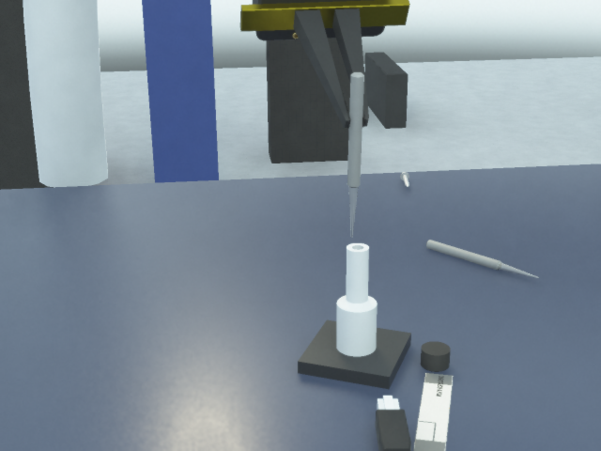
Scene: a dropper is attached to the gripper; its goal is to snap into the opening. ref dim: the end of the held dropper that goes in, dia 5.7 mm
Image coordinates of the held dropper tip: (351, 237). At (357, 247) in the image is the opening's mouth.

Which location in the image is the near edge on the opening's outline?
(357, 249)
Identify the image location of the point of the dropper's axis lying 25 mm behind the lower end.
(353, 199)
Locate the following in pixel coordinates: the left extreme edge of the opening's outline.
(351, 247)
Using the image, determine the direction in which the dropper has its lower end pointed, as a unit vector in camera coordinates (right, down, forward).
[-0.01, 0.89, 0.45]
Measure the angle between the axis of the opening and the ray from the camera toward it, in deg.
67
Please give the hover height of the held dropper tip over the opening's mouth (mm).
7.2
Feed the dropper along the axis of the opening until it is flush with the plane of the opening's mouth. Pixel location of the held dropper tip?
(351, 248)
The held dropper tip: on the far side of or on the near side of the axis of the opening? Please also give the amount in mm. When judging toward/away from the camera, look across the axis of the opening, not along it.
1.1 mm to the near side
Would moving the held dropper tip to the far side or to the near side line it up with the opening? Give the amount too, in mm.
1.1 mm to the far side
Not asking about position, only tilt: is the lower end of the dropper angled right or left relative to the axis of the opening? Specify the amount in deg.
1 degree left
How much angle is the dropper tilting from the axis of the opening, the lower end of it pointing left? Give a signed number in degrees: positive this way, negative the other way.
+1
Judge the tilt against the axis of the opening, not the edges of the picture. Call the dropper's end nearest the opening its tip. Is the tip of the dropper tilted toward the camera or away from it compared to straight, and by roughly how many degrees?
Away from the camera, 5°
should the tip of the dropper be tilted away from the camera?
no
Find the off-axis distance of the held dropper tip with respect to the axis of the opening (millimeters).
3.9
